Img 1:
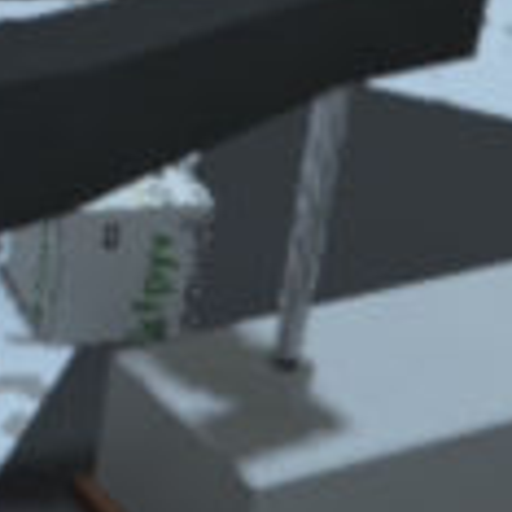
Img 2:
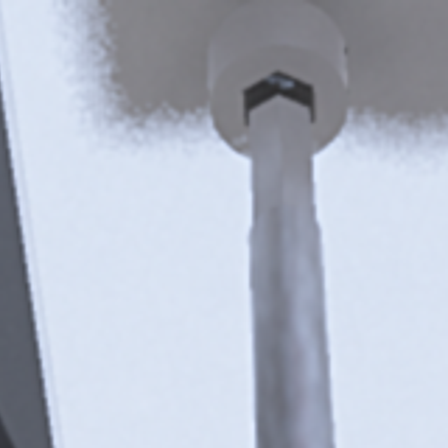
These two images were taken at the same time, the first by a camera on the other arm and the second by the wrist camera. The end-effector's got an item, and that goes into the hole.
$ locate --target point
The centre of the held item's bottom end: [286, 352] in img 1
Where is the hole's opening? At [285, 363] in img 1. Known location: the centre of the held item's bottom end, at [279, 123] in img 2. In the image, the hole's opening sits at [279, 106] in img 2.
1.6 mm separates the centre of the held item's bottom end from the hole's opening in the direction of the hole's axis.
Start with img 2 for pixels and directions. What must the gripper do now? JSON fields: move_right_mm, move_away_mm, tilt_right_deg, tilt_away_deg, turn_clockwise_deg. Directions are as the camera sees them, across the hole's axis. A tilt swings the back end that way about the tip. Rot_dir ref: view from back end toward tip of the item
{"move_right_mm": 0.0, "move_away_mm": 0.0, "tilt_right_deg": 0, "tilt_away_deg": 0, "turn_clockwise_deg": 0}
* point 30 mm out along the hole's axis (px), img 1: [322, 153]
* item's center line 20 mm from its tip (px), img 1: [311, 214]
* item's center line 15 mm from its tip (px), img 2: [288, 297]
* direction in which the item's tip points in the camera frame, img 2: [-0.01, -0.76, 0.64]
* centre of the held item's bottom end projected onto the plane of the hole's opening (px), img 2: [278, 105]
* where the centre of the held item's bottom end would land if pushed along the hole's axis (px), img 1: [285, 363]
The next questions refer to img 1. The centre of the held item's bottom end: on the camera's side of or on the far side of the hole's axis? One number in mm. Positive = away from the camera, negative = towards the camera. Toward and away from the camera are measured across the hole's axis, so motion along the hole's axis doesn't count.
0.0
